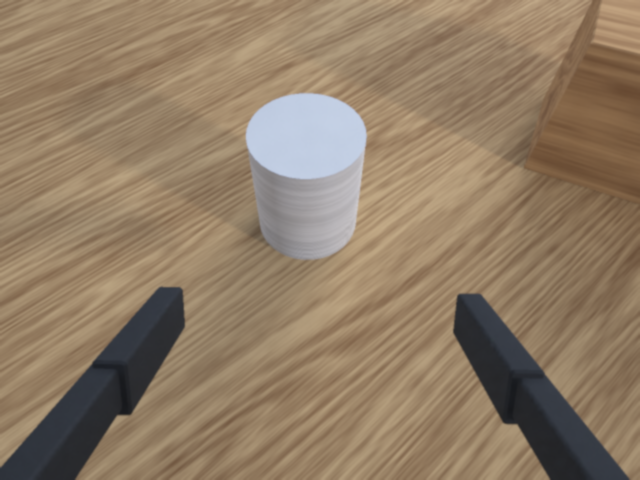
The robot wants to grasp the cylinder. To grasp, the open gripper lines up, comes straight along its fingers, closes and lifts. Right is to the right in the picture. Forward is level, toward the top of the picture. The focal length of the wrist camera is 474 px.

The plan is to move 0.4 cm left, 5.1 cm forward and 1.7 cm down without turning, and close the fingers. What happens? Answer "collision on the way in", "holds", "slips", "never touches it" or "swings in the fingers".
slips

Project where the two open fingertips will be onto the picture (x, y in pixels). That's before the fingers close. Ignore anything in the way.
(205, 197) and (408, 201)

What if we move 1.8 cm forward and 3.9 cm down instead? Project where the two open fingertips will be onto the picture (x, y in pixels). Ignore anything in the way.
(217, 308) and (419, 313)

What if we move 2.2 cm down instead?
(201, 339) and (436, 344)
